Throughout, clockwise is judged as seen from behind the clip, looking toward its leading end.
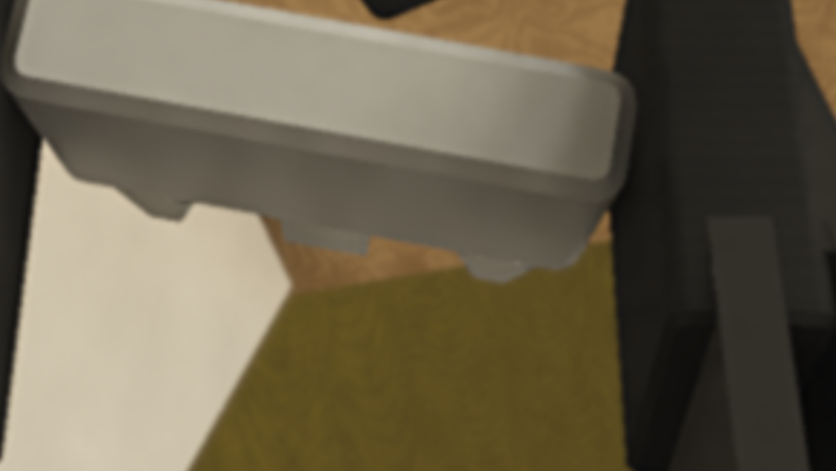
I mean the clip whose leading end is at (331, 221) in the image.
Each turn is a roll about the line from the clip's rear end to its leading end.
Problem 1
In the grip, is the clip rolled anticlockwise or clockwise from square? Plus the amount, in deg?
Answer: clockwise, 10°
